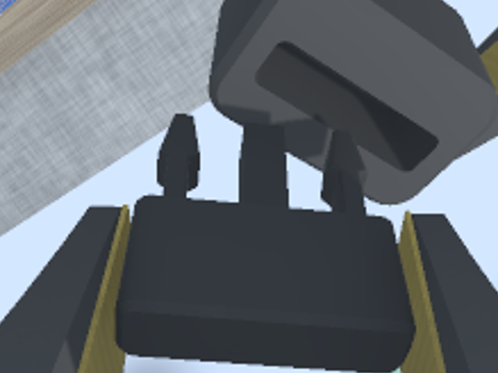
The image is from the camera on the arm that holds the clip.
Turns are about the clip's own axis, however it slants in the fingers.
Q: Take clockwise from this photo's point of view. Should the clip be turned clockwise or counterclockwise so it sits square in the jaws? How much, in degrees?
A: Counterclockwise, 7°
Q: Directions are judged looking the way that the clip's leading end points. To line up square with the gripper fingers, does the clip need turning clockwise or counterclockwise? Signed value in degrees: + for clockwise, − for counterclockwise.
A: -7
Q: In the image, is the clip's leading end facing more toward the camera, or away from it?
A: Away
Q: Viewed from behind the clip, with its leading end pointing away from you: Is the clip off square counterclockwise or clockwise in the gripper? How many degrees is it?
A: Clockwise, 7°
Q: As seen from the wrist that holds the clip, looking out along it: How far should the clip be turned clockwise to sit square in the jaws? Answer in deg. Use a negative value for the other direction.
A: -7
